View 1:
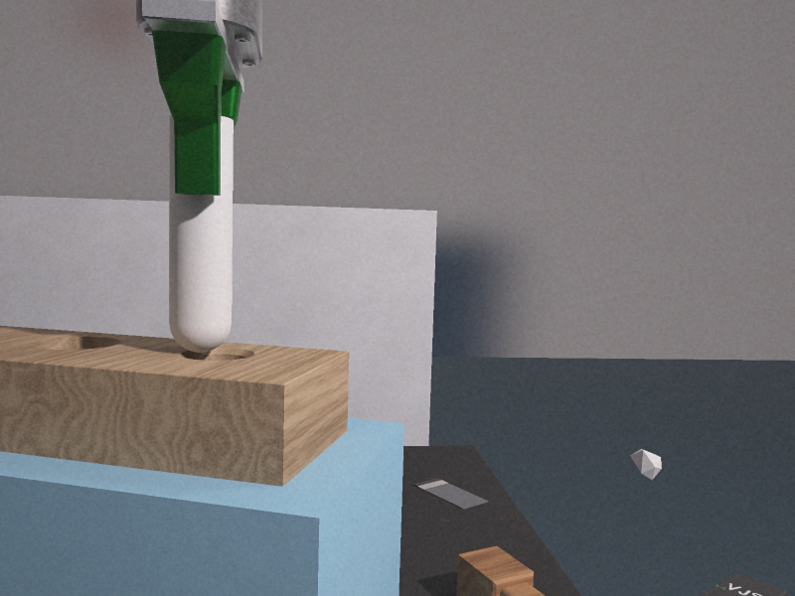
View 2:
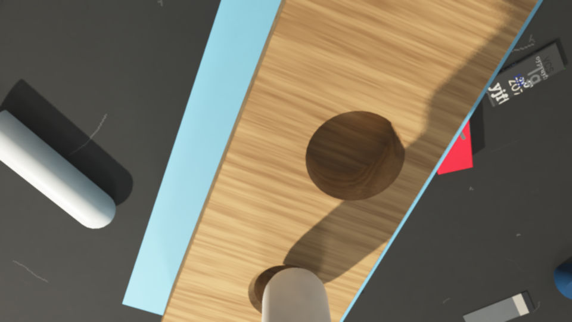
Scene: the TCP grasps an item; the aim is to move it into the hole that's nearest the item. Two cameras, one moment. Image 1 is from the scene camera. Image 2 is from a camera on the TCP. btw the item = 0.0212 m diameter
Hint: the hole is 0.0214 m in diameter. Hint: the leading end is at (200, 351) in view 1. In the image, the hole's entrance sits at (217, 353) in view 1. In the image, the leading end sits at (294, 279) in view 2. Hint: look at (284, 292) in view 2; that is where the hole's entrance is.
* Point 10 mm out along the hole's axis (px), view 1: (217, 325)
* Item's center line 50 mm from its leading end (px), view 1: (201, 208)
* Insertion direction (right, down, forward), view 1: [-0.03, 1.00, 0.09]
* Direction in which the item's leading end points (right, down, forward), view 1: [-0.03, 1.00, 0.08]
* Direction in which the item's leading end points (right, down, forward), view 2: [-0.02, -0.44, 0.90]
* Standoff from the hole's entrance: 0.2 mm
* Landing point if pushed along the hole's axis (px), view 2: (294, 278)
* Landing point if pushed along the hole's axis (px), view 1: (200, 352)
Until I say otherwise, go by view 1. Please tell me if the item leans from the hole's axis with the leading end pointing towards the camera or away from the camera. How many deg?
Towards, 0.8°
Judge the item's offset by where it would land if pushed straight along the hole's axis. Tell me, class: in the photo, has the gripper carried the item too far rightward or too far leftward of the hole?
It has carried it too far leftward.
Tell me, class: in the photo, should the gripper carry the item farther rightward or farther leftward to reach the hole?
It should carry it farther rightward.
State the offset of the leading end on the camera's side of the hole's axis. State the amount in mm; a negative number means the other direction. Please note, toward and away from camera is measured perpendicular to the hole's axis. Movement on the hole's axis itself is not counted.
-4.2
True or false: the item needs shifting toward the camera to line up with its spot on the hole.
True
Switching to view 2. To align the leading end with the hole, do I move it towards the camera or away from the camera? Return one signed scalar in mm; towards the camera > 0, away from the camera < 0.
-6.2
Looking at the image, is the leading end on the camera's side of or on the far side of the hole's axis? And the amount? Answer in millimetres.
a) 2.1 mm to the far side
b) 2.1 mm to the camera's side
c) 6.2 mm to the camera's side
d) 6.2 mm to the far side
c
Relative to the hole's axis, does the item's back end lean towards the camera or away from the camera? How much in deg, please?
Towards, 0.1°
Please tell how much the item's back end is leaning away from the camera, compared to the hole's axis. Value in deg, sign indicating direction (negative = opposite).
-0.1
